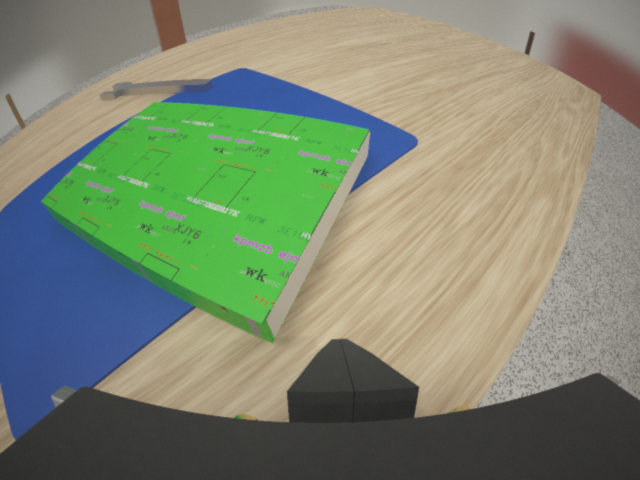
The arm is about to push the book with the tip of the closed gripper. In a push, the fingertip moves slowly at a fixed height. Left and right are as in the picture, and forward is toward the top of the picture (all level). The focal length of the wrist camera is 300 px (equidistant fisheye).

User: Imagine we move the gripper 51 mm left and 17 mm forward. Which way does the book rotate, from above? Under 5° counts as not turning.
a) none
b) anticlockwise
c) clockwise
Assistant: c

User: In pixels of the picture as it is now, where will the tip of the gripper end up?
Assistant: (206, 305)
